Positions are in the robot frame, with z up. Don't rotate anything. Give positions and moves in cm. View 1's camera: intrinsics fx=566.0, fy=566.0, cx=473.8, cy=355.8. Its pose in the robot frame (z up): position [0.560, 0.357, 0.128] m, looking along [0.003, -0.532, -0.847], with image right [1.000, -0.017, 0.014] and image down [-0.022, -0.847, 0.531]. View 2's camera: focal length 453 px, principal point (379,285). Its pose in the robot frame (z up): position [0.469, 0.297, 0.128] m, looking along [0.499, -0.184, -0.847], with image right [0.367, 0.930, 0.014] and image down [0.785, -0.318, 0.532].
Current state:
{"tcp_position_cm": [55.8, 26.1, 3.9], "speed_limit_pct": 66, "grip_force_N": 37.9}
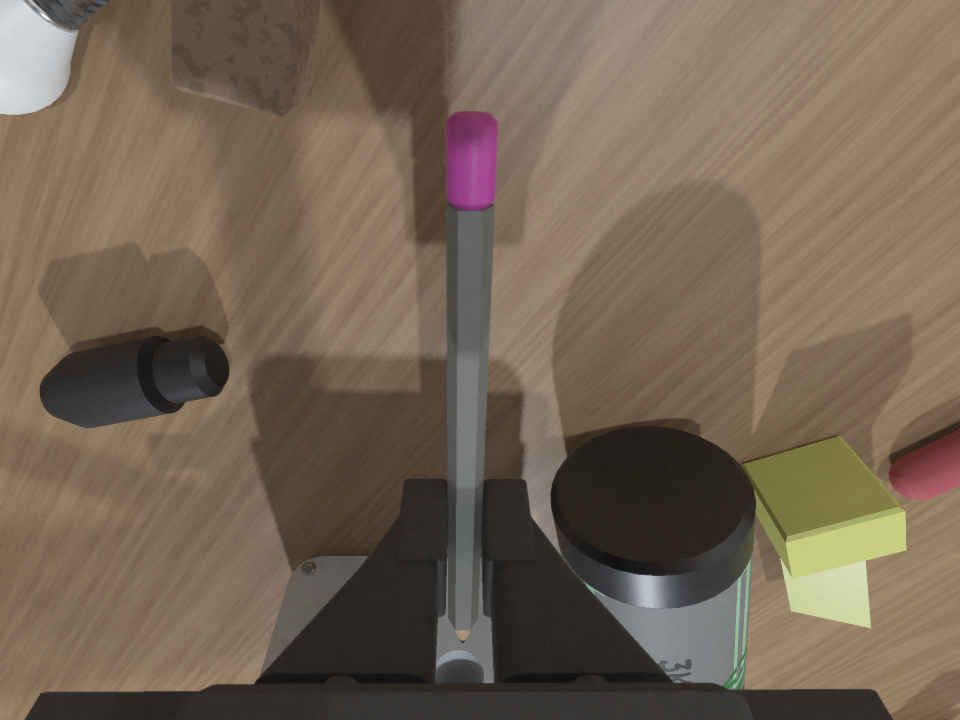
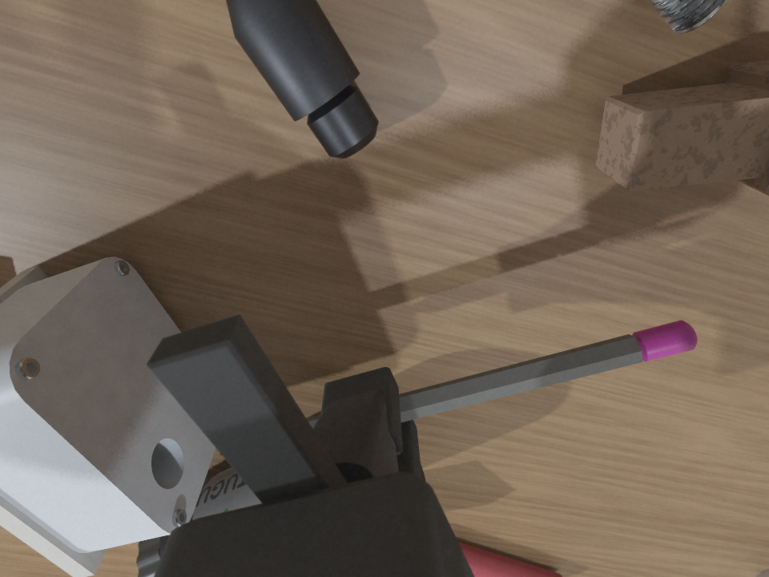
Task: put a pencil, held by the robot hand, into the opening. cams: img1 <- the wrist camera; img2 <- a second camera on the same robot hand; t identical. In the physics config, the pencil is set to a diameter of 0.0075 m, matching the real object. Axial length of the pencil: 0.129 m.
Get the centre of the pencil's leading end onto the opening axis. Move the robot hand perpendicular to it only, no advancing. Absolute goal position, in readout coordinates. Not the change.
[55.7, 26.1, 3.8]

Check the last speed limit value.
66%
